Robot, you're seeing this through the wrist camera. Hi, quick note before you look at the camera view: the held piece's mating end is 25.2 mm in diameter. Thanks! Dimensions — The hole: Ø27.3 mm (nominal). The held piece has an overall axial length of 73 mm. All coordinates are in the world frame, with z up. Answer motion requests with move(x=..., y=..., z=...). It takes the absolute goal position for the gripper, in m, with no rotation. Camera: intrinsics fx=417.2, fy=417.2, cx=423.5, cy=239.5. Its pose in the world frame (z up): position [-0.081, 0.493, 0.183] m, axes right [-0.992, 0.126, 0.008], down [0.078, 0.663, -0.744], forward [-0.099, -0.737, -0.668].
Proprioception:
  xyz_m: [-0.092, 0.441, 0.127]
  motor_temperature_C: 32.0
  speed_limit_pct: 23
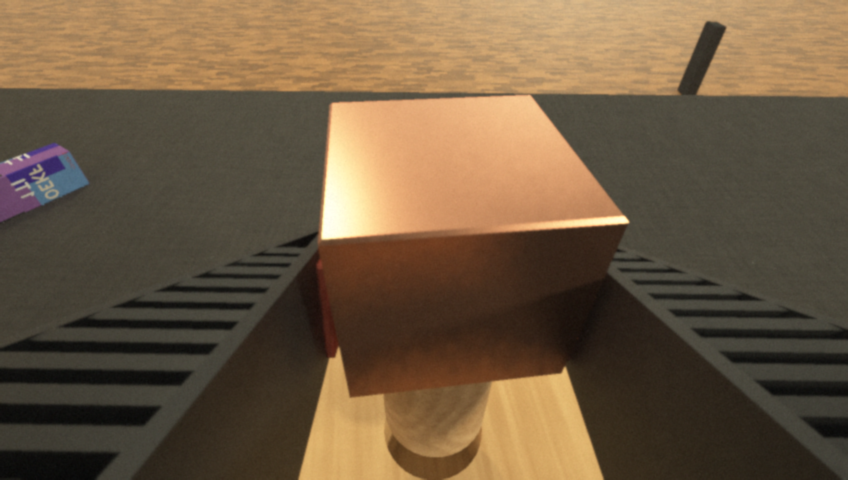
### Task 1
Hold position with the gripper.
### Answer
move(x=-0.092, y=0.441, z=0.127)
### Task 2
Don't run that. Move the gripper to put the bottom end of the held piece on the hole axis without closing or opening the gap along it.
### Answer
move(x=-0.092, y=0.440, z=0.127)
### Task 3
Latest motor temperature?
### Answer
32.0 C
